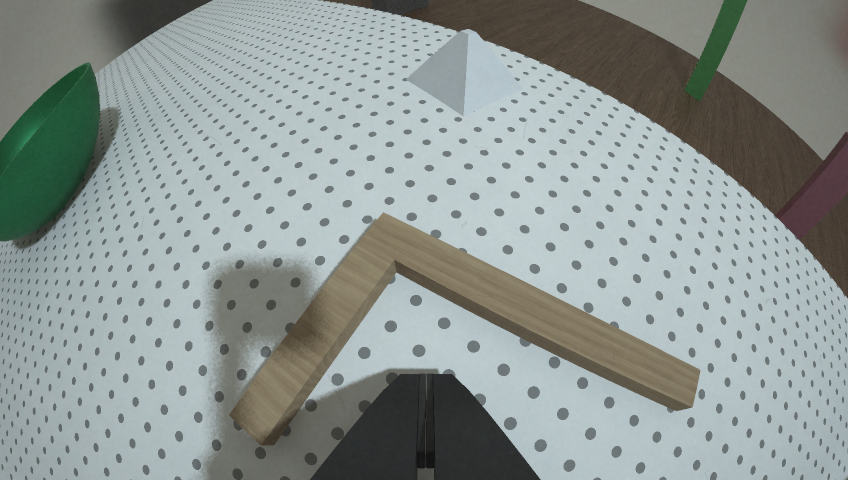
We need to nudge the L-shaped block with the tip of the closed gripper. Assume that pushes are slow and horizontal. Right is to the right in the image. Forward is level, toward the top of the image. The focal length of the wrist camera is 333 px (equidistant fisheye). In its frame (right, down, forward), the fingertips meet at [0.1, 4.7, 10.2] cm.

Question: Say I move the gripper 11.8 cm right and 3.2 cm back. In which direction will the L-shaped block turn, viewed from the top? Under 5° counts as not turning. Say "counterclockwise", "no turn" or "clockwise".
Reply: no turn

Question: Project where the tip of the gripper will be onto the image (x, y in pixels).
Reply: [715, 418]

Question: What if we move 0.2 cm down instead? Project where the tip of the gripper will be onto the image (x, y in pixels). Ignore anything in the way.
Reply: [426, 383]

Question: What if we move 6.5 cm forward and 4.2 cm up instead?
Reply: [424, 142]
